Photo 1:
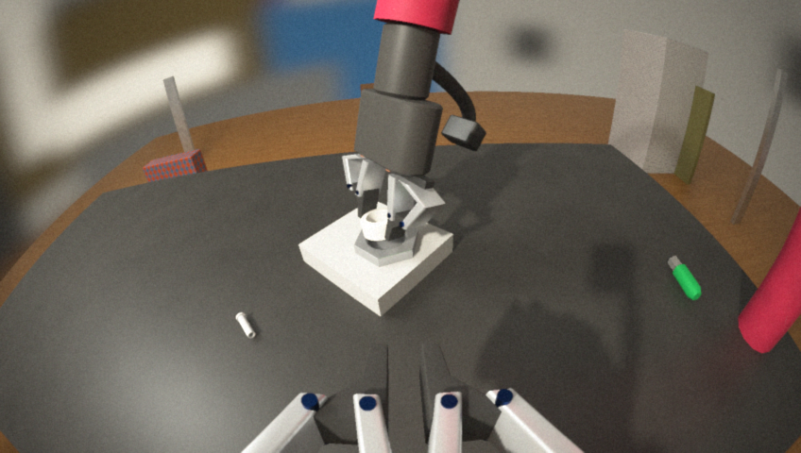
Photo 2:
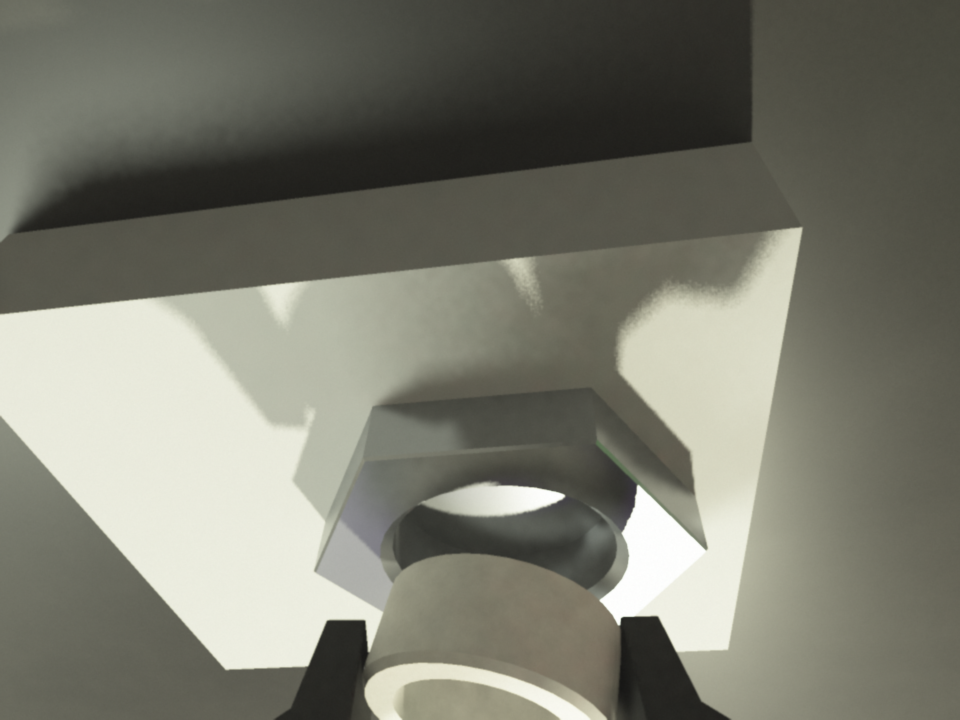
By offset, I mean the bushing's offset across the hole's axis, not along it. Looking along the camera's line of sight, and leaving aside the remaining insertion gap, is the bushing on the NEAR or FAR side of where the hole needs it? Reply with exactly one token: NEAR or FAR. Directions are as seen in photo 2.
FAR
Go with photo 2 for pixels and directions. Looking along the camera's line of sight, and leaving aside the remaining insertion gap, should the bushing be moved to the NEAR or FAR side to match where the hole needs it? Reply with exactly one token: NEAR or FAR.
NEAR
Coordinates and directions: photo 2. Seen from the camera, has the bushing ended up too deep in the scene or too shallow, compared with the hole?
Too deep
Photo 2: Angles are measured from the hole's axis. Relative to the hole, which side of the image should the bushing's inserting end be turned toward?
Left
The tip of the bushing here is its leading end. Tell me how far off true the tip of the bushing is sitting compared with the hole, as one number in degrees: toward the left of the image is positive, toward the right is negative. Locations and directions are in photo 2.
-11°
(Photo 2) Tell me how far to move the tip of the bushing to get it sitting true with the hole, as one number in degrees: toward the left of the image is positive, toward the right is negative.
11°
